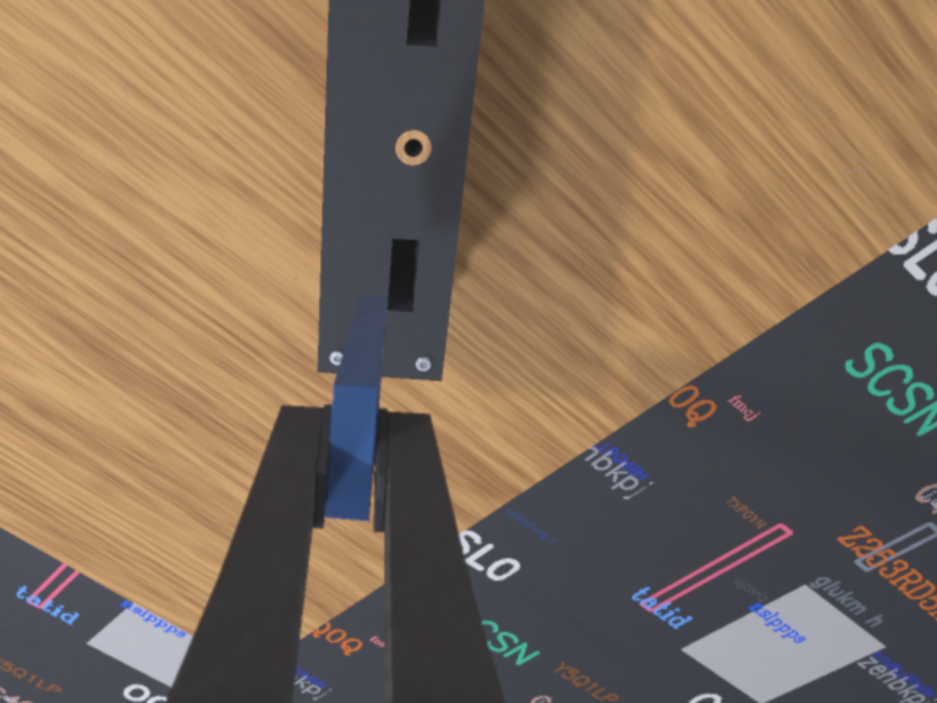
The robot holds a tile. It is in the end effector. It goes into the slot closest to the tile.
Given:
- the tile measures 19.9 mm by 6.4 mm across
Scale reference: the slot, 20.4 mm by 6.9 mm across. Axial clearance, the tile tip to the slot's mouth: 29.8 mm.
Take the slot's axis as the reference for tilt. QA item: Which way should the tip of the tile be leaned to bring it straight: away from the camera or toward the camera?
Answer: The tip should be leaned 19° toward the camera.
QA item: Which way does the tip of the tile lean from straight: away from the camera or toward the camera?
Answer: The tip leans 19° away from the camera.
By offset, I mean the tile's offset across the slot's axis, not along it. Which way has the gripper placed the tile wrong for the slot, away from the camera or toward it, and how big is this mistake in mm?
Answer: Away from the camera, 2.3 mm.
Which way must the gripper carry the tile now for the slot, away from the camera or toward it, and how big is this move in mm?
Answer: Toward the camera, 2.3 mm.
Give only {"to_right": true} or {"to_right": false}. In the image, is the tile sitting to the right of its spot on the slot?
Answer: {"to_right": false}
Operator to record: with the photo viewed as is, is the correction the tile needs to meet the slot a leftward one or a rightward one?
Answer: Rightward
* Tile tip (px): [370, 338]
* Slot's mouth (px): [402, 276]
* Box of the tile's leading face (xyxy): [354, 295, 387, 381]
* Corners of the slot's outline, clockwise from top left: [392, 238], [419, 240], [413, 312], [386, 310]
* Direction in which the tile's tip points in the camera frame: [0.07, -0.24, 0.97]
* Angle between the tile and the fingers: 11°
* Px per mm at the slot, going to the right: 3.9
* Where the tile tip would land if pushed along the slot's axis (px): [376, 282]
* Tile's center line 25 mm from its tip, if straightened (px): [364, 396]
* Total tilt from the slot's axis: 19°
